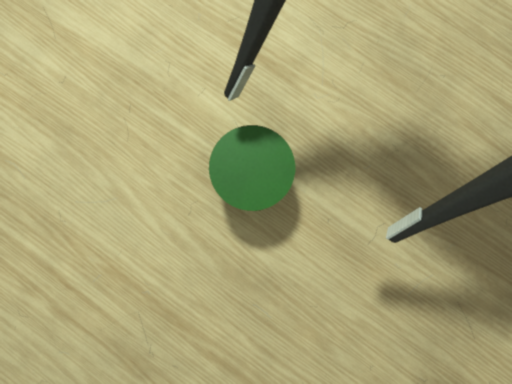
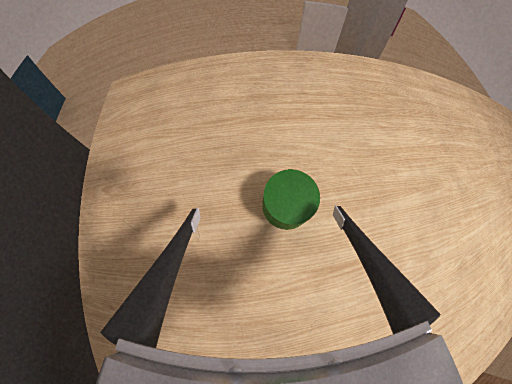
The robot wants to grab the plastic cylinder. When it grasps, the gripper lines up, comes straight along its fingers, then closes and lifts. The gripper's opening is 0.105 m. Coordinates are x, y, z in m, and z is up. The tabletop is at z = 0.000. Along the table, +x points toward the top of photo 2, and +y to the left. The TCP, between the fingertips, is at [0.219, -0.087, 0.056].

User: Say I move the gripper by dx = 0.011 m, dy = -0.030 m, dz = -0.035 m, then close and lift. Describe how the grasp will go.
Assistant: It's held firmly, and lifts cleanly.

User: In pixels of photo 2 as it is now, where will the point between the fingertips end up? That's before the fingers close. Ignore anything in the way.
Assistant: [297, 208]
